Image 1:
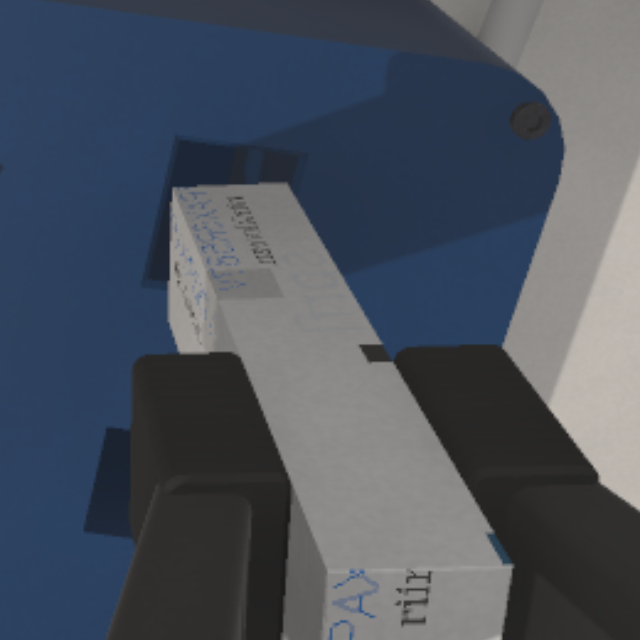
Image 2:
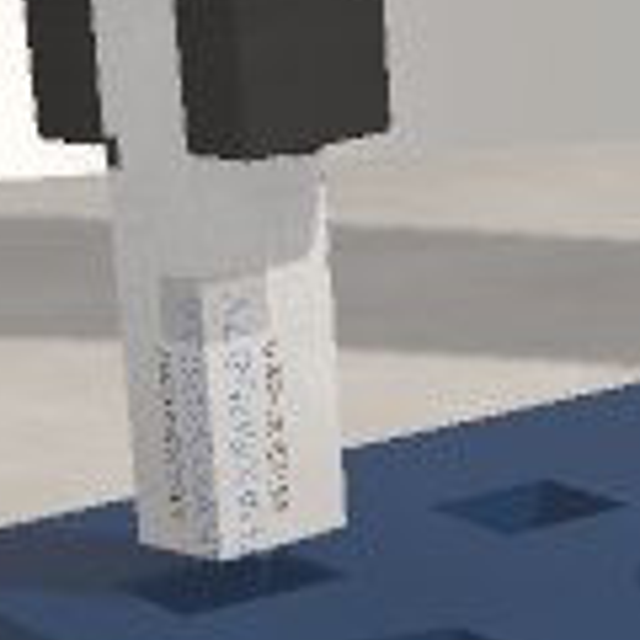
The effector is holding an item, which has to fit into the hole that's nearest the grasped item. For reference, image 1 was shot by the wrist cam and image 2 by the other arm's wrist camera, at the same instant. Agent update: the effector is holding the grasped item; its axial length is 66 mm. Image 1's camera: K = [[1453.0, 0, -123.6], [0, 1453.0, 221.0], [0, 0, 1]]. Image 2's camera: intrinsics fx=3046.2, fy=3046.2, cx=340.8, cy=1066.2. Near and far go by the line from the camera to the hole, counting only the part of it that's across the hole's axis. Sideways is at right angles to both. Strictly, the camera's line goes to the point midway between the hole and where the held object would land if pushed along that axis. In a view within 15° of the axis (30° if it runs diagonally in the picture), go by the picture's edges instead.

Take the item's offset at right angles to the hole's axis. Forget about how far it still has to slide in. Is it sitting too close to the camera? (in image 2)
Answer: No
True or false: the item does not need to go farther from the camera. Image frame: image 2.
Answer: True
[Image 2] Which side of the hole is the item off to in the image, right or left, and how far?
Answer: Right, 1.7 mm
